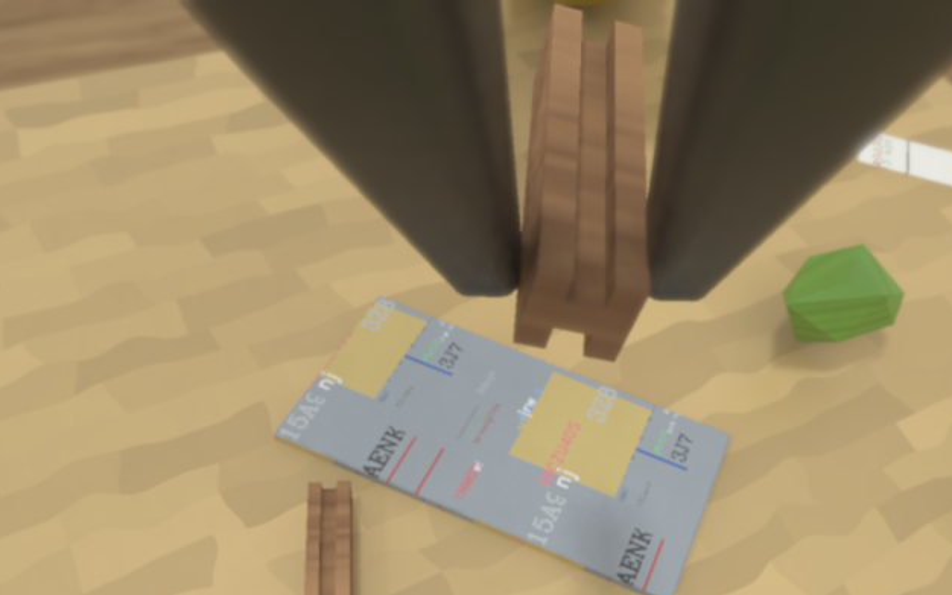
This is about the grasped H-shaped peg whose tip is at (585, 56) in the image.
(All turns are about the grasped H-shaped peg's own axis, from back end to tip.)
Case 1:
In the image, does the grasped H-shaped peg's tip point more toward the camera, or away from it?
away
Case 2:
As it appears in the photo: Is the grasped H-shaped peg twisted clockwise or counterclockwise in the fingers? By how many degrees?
clockwise, 15.0°
